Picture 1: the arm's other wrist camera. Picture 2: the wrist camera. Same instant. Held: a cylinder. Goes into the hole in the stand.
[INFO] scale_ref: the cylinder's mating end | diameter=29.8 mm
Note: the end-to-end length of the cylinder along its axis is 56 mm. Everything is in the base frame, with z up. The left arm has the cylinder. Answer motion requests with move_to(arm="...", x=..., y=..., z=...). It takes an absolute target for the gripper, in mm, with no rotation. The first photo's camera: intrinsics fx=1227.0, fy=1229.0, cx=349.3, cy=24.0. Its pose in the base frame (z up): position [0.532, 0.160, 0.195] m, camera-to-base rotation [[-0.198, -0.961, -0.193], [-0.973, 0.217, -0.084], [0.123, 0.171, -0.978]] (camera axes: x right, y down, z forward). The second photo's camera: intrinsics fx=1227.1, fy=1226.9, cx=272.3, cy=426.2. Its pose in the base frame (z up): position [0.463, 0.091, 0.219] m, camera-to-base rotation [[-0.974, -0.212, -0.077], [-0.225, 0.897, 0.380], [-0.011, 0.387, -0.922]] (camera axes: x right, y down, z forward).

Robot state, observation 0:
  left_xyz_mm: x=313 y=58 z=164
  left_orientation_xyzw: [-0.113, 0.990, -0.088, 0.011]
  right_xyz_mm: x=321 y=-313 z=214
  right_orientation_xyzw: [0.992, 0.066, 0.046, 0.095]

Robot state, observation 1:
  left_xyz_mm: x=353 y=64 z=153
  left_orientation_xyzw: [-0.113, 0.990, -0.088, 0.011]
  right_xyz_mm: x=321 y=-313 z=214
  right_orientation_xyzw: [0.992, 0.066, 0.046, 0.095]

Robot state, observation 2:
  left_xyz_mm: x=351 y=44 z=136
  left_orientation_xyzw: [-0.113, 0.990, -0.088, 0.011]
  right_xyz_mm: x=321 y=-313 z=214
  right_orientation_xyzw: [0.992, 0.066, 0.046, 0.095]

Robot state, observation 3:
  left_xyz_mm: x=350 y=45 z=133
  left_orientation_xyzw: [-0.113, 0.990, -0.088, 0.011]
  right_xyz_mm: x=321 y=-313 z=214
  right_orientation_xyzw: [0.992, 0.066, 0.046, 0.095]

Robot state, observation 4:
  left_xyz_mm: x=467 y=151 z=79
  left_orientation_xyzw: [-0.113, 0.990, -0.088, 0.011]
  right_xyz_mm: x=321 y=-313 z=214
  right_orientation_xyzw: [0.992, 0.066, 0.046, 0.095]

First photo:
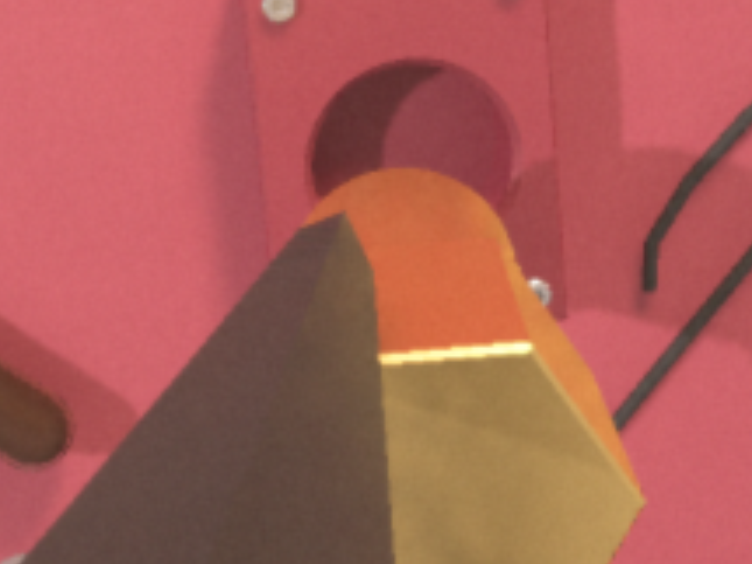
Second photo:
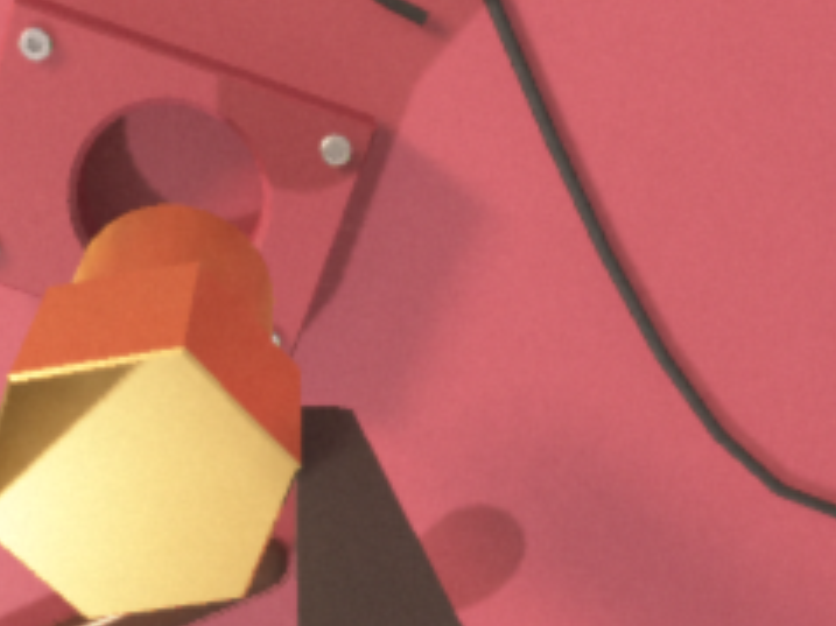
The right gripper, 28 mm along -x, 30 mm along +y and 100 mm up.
move_to(arm="right", x=293, y=-283, z=314)

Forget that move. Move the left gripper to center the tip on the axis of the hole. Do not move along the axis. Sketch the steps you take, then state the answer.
Now at x=467 y=151 z=79
Move by x=5 y=-8 z=0
x: 467 + 5 = 472
y: 151 - 8 = 143
z: 79 + 0 = 79
So: move_to(arm="left", x=472, y=143, z=79)
